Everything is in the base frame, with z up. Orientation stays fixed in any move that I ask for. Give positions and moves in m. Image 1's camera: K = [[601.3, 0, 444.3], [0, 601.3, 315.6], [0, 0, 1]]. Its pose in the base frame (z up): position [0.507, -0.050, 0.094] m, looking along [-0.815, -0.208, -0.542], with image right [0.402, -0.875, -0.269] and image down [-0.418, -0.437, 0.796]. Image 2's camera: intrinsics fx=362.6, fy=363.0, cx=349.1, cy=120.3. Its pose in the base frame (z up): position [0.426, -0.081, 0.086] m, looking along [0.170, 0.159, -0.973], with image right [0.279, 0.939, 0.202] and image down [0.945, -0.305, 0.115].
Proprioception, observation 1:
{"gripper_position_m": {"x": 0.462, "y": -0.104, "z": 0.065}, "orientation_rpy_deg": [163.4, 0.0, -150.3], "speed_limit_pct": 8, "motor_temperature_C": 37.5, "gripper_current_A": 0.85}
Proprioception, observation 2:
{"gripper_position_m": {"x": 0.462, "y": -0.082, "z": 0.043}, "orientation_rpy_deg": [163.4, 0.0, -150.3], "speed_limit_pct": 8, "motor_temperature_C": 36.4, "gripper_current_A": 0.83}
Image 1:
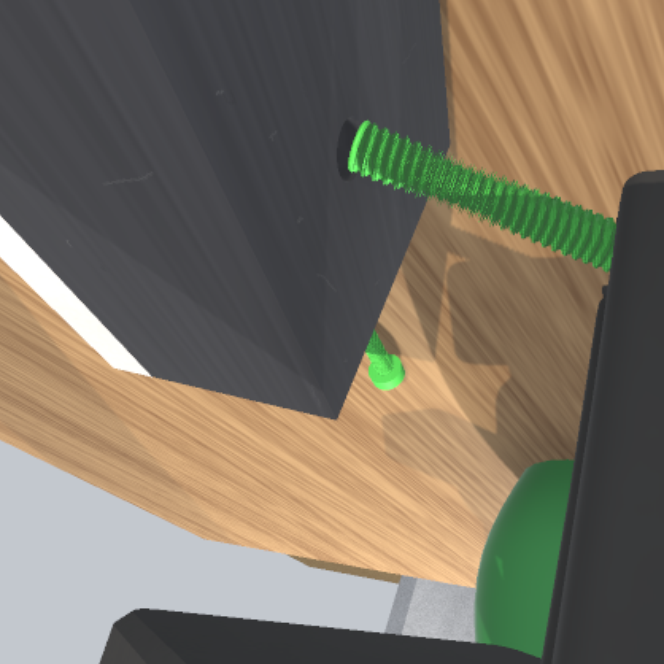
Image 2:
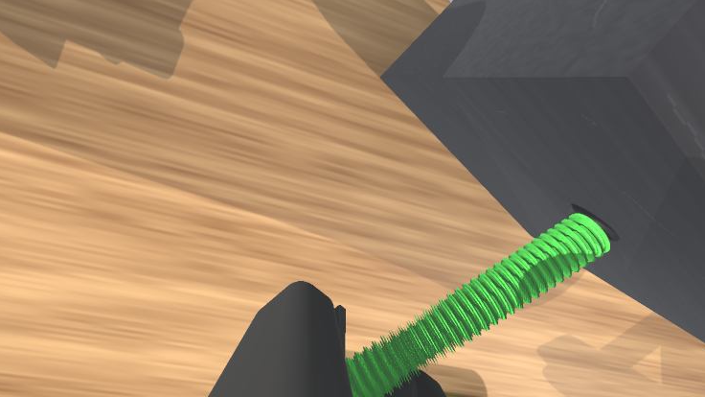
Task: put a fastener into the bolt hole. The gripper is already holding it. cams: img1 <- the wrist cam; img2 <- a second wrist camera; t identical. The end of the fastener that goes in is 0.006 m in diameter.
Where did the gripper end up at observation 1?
{"x": 0.462, "y": -0.104, "z": 0.065}
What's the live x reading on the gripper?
0.462 m
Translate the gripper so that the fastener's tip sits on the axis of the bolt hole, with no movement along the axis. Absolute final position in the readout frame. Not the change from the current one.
{"x": 0.461, "y": -0.082, "z": 0.043}
